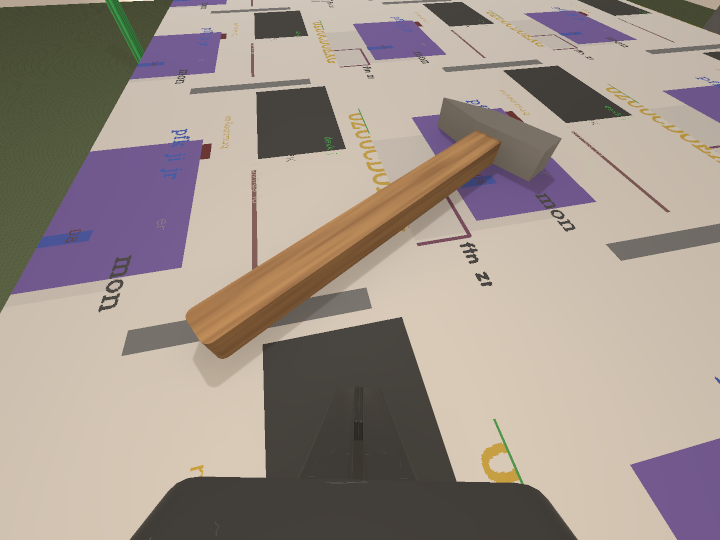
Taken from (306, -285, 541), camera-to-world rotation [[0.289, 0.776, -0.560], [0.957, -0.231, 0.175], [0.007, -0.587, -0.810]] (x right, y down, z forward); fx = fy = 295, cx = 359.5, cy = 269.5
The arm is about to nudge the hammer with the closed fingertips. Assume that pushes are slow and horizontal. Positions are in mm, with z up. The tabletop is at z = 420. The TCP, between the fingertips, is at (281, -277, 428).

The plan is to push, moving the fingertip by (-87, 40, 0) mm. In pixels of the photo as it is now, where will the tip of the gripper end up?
(382, 213)

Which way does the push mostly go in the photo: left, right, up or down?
up

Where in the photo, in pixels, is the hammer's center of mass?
(485, 148)

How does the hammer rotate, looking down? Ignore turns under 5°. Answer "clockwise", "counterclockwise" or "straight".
clockwise
